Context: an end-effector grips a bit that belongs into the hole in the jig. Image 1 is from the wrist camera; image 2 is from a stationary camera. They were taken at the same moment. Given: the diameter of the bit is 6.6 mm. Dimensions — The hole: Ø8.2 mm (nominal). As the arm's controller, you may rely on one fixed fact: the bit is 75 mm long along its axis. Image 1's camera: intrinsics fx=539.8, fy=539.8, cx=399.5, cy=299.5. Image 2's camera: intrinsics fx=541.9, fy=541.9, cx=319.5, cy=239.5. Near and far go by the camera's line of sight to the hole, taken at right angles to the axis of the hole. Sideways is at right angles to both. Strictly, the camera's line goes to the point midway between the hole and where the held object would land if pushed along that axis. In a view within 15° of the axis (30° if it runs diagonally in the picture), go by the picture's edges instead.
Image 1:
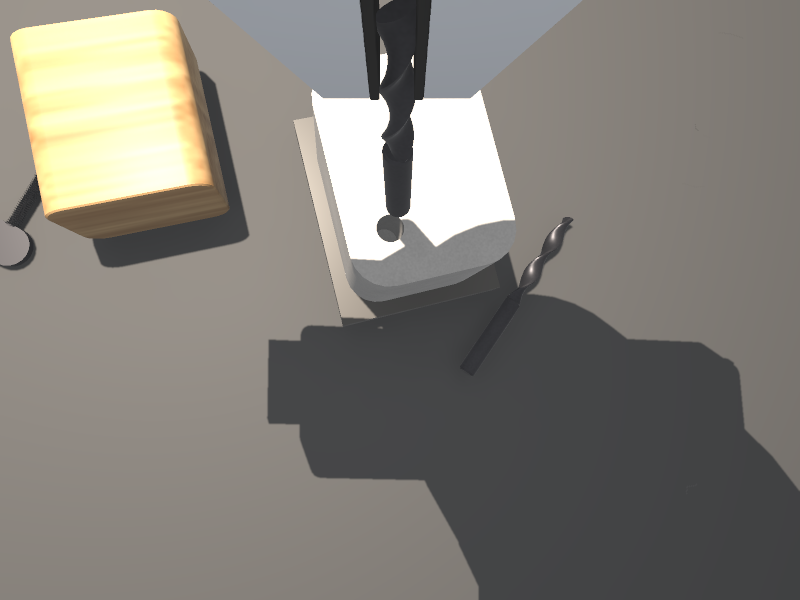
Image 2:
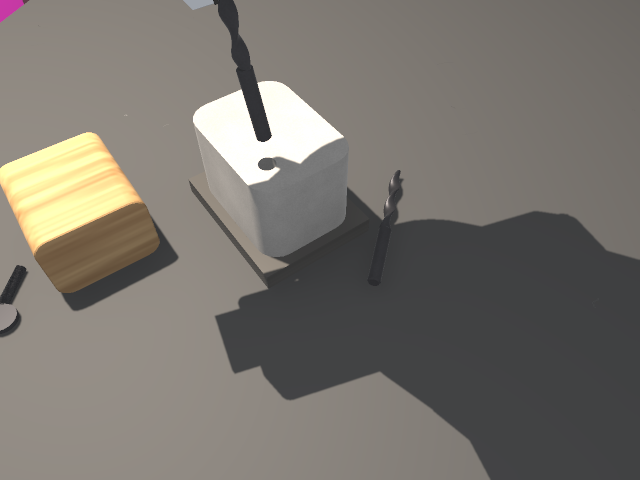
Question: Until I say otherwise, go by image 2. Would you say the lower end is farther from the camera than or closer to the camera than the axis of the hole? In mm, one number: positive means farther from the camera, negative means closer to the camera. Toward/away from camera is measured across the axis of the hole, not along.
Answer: 3.4
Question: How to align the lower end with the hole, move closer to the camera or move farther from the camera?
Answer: closer
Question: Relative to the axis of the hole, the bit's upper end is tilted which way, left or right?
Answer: left
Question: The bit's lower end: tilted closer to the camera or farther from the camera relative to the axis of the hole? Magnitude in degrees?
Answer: closer, 3 deg
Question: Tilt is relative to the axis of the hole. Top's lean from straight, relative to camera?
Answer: 3° away from the camera.
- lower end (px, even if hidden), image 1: (398, 206)
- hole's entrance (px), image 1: (390, 228)
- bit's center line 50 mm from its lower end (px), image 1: (397, 109)
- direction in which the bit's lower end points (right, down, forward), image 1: [0.00, 0.18, 0.98]
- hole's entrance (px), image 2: (267, 163)
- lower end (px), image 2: (264, 137)
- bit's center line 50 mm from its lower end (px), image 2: (232, 27)
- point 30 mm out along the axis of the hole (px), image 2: (260, 107)
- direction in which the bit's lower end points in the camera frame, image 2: [0.15, 0.64, 0.76]
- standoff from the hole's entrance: 11.8 mm
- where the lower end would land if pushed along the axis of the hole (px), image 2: (266, 158)
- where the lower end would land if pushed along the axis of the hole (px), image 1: (393, 217)
